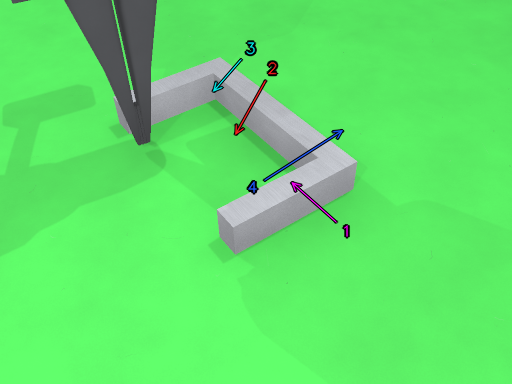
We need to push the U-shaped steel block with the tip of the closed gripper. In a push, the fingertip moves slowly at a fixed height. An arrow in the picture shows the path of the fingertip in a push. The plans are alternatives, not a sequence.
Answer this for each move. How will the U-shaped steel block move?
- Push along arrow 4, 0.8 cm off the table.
It slides, and turns counterclockwise by about 25° (seen from above).
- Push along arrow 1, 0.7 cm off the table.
It slides along with almost no turn.
